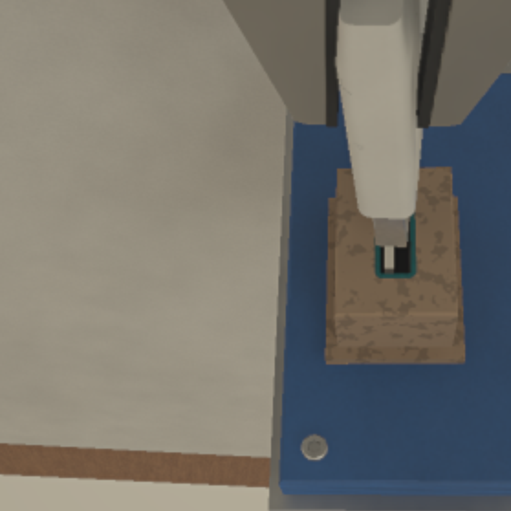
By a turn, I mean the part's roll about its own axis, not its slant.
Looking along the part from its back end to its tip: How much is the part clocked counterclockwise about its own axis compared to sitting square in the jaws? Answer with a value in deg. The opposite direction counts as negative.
-6
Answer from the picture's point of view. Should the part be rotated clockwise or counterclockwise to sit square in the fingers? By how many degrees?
Counterclockwise, 6°
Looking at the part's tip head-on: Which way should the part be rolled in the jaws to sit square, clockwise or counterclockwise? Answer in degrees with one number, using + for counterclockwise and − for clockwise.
-6
